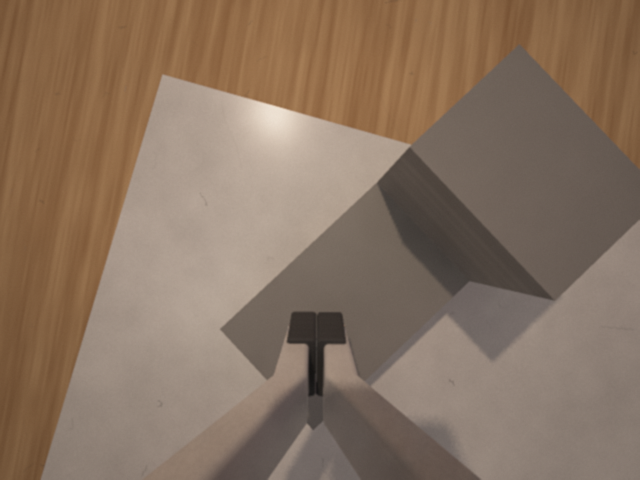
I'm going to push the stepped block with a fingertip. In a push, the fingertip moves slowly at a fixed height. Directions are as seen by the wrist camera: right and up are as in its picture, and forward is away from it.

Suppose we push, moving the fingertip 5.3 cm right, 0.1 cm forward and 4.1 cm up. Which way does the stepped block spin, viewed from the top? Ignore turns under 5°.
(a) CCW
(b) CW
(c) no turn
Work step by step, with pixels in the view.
The push goes from (316, 337) to (470, 215).
In the view, it goes mostly right.
The center of mass is at (419, 238). Projected to the push's height, it's at (436, 236).
The push's line passes through the center of mass.
Pushing right, through the center of mass, slides it with almost no turn.
Answer: c

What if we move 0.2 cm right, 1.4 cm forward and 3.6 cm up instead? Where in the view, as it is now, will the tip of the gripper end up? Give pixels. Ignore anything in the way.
(321, 232)

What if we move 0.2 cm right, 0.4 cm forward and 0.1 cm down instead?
(322, 336)
